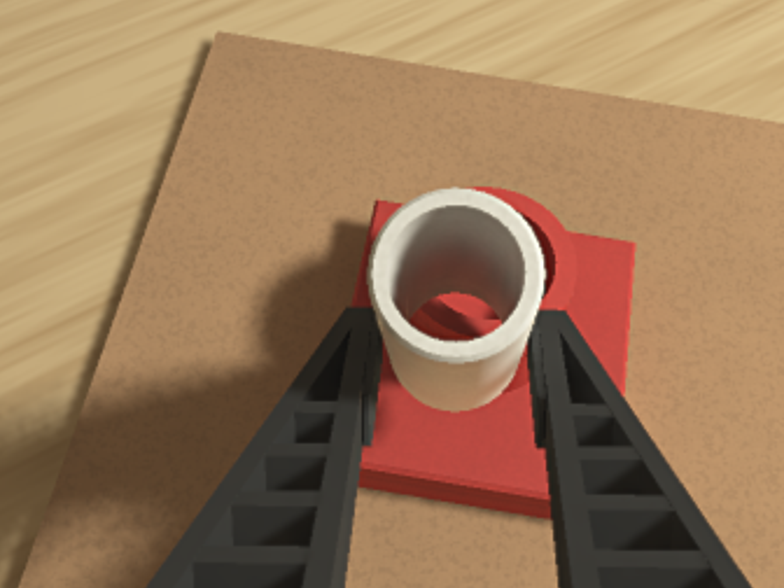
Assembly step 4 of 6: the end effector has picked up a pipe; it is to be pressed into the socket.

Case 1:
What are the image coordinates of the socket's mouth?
[488, 259]

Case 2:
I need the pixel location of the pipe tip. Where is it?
[455, 344]

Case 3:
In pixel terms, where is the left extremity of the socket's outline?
[422, 248]

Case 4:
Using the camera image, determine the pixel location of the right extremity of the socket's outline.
[555, 271]

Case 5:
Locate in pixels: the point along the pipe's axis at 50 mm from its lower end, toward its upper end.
[455, 278]

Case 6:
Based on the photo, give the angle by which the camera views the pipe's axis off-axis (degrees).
9°

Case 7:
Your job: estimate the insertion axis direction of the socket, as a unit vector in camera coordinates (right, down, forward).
[-0.08, 0.61, 0.79]

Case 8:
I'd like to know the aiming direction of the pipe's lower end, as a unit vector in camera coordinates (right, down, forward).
[-0.01, 0.31, 0.95]

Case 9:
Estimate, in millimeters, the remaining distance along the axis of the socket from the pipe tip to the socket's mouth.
3.6 mm

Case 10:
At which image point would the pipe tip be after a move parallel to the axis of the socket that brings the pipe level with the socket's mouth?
[453, 355]

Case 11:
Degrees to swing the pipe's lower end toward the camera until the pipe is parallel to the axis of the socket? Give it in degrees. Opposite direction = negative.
20

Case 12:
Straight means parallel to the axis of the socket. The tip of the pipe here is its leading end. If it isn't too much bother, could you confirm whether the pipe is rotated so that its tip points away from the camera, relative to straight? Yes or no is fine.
Yes

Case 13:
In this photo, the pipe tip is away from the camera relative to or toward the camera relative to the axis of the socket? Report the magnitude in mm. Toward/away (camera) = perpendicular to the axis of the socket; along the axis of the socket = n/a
toward, 18.2 mm

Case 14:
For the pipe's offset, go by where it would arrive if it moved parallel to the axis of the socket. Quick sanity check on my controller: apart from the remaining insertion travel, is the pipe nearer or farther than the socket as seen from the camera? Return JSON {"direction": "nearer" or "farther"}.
{"direction": "nearer"}

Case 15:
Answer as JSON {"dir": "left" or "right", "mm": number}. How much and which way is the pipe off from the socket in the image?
{"dir": "left", "mm": 3.0}

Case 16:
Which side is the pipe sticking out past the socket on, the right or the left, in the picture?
left

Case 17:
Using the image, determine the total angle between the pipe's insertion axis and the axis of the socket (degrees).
20°
